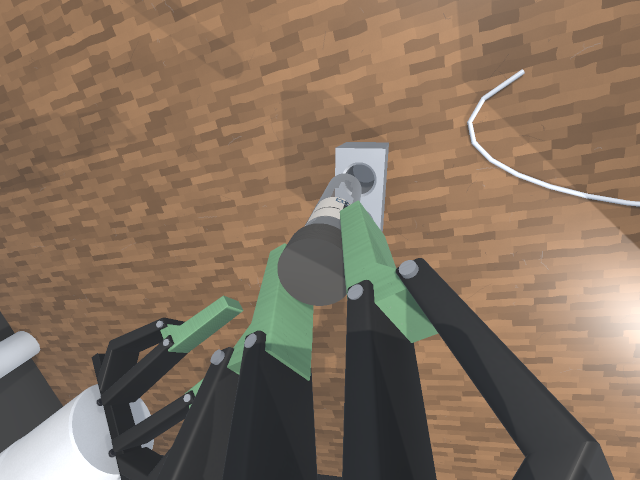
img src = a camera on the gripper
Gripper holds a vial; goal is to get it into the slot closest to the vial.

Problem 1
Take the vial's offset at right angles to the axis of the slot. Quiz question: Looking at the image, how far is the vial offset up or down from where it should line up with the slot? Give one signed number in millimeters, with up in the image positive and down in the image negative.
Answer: +3.4 mm
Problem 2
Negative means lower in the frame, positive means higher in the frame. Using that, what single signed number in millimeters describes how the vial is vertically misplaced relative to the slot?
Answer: +3.4 mm
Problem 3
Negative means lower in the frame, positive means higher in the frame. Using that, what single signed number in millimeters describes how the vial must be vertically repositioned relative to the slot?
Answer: -3.4 mm
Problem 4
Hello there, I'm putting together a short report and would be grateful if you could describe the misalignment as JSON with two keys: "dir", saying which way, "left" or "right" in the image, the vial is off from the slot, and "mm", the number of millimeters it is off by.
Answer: {"dir": "left", "mm": 2.9}
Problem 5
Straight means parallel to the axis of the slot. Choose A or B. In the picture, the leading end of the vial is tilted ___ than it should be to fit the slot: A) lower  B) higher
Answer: B
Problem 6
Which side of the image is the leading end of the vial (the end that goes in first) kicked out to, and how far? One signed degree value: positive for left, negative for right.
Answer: 5°
